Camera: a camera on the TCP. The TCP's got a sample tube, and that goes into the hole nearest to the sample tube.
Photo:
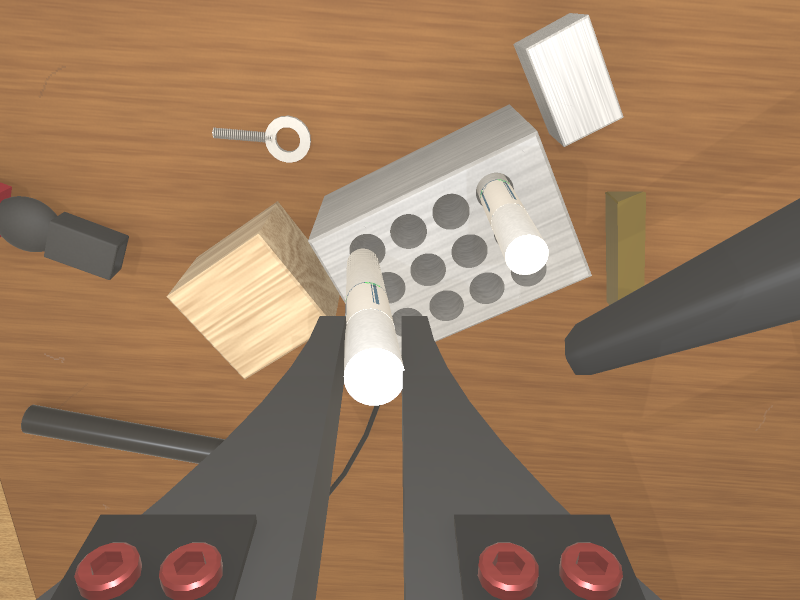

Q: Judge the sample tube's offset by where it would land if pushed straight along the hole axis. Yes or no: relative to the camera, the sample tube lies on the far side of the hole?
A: Yes
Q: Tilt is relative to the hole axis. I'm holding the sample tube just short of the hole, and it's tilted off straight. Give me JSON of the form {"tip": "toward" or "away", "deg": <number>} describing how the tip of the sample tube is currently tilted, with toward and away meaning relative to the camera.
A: {"tip": "away", "deg": 12}
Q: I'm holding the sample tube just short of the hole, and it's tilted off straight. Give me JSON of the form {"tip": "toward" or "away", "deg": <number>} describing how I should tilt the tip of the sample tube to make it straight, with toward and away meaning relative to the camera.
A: {"tip": "toward", "deg": 12}
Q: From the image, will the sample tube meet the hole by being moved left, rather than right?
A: No
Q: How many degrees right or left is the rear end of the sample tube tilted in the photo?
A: 3° right.
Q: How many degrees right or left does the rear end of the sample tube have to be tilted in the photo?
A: 3° left.
